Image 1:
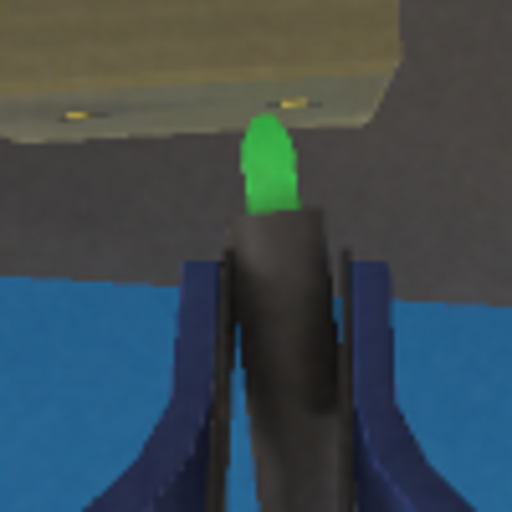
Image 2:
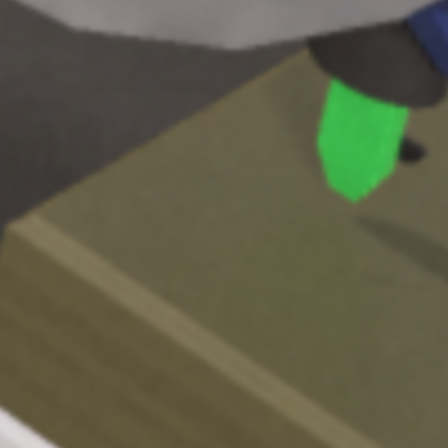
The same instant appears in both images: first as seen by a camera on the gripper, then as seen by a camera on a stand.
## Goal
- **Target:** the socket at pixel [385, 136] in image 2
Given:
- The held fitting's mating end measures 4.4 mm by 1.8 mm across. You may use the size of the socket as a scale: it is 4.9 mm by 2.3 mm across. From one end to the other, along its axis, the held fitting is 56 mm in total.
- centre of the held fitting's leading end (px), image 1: [263, 116]
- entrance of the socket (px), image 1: [293, 104]
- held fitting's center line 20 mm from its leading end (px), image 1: [288, 341]
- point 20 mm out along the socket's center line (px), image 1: [304, 316]
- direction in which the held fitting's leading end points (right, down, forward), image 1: [-0.11, -0.99, 0.02]
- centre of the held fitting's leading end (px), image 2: [345, 190]
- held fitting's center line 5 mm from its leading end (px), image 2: [364, 119]
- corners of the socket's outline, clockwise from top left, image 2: [342, 121], [363, 108], [429, 151], [408, 164]
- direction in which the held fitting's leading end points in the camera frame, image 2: [-0.23, 0.71, 0.66]
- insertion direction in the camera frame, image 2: [-0.30, 0.69, 0.66]
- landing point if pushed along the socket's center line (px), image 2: [338, 213]
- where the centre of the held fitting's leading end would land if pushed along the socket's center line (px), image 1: [262, 97]
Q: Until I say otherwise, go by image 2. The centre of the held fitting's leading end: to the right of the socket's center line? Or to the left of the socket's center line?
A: left
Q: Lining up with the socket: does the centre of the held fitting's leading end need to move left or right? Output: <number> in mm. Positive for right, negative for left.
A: 1.2
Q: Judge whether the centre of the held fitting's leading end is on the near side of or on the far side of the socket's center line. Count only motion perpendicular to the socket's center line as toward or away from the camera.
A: near side
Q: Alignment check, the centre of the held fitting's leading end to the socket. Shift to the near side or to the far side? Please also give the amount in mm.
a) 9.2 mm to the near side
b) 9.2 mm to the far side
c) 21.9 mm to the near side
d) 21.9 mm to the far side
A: b
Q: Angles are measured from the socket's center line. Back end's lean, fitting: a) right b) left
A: b
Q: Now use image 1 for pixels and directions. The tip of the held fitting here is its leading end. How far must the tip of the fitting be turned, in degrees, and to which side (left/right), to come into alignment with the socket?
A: 3 degrees, right
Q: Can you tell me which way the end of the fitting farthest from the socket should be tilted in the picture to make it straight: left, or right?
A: Left
